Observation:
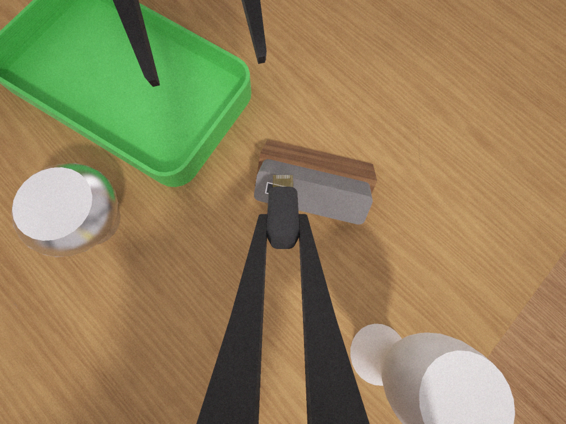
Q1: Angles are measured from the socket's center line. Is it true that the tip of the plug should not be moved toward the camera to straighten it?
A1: Yes
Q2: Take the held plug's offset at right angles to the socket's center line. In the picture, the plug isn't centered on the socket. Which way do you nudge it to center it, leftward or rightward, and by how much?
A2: Leftward, 2 mm
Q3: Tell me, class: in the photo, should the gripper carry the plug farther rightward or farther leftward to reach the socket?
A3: It should carry it farther leftward.
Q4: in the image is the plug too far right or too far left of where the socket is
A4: too far right
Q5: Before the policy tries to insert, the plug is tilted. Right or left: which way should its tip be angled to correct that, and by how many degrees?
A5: Right, 10 degrees
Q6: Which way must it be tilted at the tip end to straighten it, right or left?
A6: right
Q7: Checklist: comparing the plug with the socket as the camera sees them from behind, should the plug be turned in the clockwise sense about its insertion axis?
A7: Yes
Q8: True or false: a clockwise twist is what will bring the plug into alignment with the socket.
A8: True
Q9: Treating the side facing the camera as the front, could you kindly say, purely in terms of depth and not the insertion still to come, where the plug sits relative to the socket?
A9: In front of it
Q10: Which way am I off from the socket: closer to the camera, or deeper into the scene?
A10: Closer to the camera.
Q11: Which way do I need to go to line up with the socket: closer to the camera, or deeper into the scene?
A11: Deeper into the scene.
